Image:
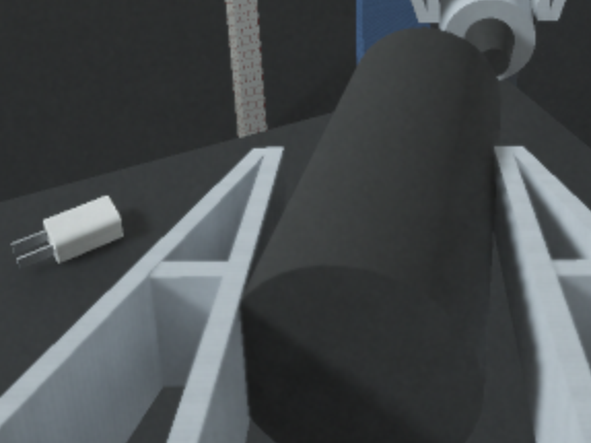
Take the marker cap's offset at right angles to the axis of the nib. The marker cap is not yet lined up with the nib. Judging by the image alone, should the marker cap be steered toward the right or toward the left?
Toward the right

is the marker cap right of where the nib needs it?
no

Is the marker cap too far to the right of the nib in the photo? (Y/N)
N

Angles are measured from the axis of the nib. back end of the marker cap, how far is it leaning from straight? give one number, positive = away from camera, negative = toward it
-5°

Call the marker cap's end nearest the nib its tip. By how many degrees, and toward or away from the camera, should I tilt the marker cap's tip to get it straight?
5 degrees, toward the camera.

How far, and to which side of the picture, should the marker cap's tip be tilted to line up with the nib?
7° to the left

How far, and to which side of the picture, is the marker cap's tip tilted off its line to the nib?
7° to the right

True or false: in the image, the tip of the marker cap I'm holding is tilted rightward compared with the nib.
True
